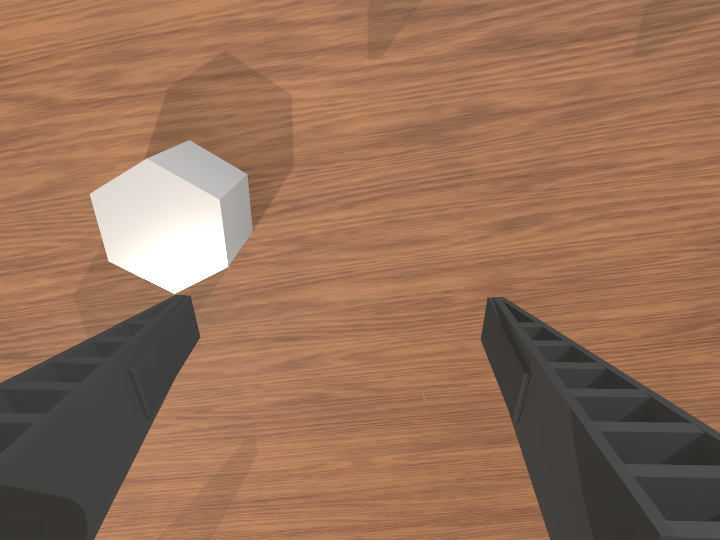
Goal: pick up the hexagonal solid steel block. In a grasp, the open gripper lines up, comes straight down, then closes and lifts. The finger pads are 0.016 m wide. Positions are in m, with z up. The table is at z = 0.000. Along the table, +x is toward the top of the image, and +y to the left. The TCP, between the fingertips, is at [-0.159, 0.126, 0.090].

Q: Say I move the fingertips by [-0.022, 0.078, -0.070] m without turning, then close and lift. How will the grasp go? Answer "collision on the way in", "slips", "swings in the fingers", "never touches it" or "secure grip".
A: slips

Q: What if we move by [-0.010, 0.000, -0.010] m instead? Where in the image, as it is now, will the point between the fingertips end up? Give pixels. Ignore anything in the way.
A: [341, 324]

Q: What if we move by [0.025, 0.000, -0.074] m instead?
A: [348, 180]

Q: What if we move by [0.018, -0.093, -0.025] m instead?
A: [607, 237]

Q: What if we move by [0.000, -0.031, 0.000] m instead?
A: [435, 319]

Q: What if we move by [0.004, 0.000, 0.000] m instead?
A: [338, 305]

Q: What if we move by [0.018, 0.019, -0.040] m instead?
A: [295, 220]

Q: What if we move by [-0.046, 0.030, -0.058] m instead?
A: [290, 328]

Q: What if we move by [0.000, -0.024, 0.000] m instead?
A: [413, 318]
